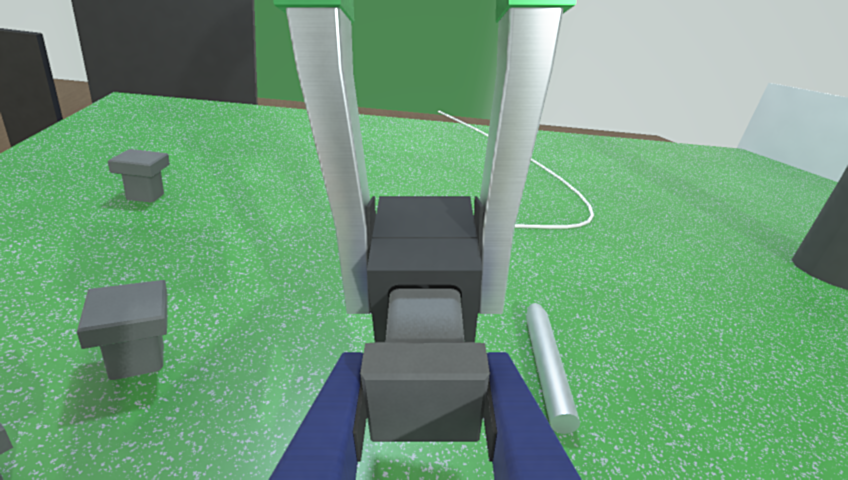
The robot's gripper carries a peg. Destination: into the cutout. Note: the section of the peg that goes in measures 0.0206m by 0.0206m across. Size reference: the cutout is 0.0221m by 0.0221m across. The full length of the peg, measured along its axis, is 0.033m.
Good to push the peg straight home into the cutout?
Yes. It's lined up and straight, so slide it straight in.

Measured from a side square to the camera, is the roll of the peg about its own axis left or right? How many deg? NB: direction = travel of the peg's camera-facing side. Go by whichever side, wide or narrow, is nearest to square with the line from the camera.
0°
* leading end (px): (424, 313)
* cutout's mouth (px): (424, 311)
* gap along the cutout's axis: 1.4 mm
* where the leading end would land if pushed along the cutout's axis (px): (424, 310)
